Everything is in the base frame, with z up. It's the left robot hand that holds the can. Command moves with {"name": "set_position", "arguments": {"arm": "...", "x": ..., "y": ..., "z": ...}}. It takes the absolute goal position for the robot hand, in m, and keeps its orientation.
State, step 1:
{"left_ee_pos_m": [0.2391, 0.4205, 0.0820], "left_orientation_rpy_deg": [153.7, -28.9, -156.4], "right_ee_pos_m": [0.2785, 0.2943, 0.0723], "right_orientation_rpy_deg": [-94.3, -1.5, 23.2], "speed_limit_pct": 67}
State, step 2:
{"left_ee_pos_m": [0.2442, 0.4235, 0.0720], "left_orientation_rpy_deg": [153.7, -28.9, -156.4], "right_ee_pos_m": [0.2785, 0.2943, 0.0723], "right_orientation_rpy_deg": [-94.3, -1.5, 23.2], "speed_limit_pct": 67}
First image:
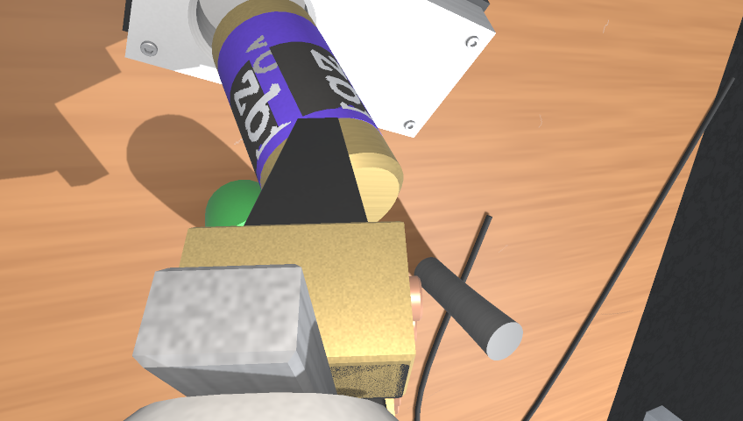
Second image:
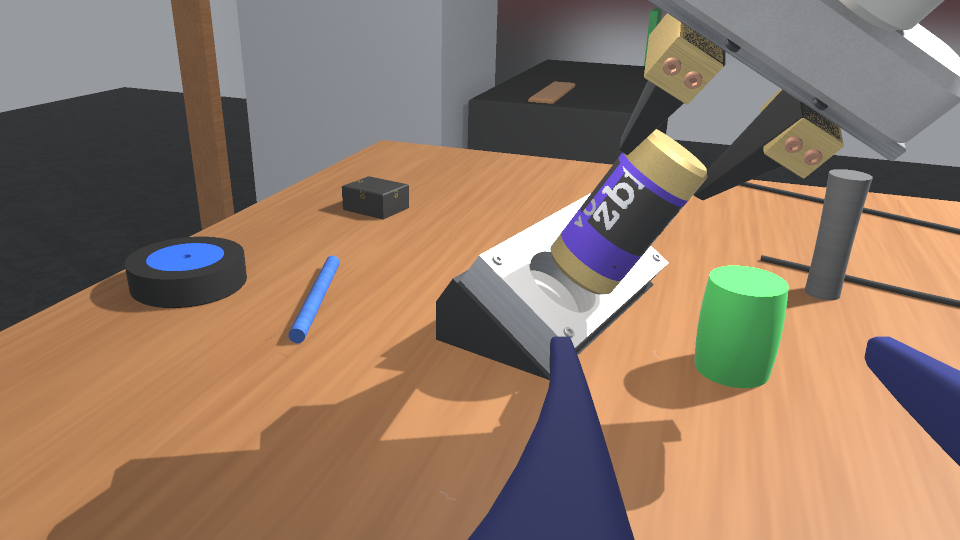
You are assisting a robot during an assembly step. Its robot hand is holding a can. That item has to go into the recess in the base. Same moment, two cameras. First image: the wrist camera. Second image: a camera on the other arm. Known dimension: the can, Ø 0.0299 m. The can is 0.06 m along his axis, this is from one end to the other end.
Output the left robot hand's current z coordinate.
0.0720
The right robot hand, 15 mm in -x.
{"name": "set_position", "arguments": {"arm": "right", "x": 0.2635, "y": 0.2943, "z": 0.0723}}
